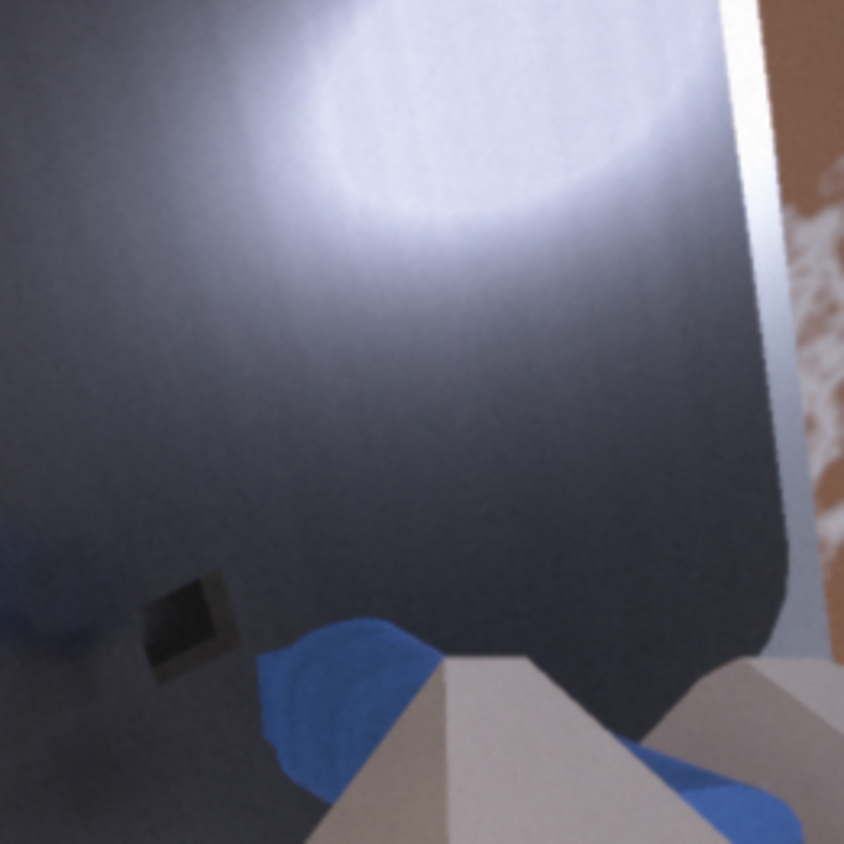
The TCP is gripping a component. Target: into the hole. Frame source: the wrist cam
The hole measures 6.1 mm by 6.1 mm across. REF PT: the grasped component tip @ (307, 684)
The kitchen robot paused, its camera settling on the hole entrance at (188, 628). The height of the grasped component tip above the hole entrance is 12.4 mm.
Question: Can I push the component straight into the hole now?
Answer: No. Tilt the component's back end 4.5° toward the top of the picture and 9.8° away from the viewer, pivoting on its leading end. Twist it 10.6° anticlockwise, as seen from its back end. Shift the component 0.7 mm toward the top of the picture and 1.2 mm toward the viewer. Then push it straight in.
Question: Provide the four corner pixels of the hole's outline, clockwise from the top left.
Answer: (132, 611), (220, 567), (243, 645), (157, 687)
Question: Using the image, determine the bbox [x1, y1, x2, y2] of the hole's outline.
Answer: [132, 567, 243, 687]
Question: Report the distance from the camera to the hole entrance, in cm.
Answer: 11.2 cm
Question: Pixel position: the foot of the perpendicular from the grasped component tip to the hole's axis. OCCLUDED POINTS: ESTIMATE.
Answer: (297, 668)
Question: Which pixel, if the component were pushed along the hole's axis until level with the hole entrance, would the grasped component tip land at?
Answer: (197, 643)
